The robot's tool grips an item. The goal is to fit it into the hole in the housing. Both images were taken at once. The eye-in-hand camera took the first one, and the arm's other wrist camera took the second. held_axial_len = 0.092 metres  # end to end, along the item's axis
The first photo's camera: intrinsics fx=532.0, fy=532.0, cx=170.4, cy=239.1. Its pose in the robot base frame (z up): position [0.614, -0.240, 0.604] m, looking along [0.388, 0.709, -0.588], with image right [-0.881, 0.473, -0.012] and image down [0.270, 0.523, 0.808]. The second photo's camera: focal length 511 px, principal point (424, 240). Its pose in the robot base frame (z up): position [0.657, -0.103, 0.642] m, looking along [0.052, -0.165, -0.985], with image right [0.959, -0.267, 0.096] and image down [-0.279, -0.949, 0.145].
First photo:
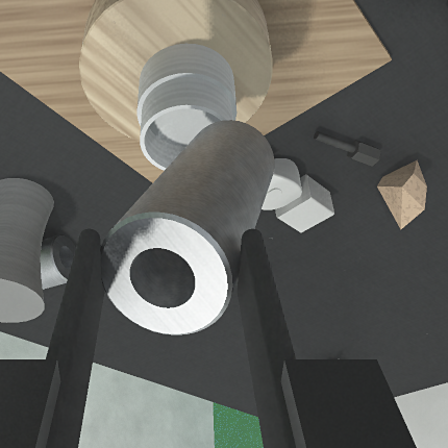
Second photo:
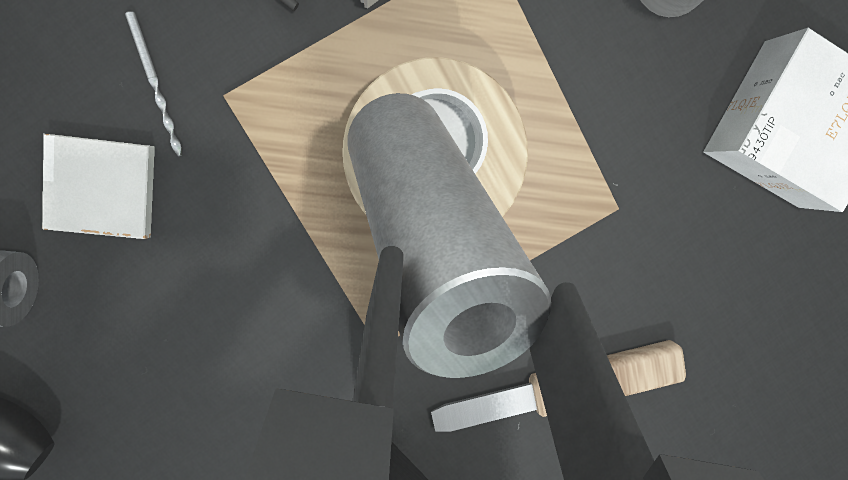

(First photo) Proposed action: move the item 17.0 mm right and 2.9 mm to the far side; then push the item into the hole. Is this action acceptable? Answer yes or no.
No. That move goes the wrong way. Tilt the item's rear end 13 degrees right and 28 degrees to the far side, pivoting on its tip. Shift the item 17.0 mm left and 2.9 mm to the far side. Then slide it straight in.
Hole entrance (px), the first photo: (187, 142)
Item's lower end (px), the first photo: (230, 163)
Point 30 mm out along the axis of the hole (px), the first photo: (187, 197)
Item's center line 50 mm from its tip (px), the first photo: (201, 212)
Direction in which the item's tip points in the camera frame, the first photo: [0.28, -0.43, 0.86]
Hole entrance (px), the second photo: (438, 140)
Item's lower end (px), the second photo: (395, 139)
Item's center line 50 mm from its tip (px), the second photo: (431, 220)
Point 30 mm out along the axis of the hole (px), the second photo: (449, 136)
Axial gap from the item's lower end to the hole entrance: 16.4 mm
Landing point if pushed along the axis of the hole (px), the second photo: (394, 141)
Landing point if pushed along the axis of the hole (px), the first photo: (227, 134)
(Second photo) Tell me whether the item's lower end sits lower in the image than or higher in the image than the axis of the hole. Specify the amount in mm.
Lower, 0.6 mm
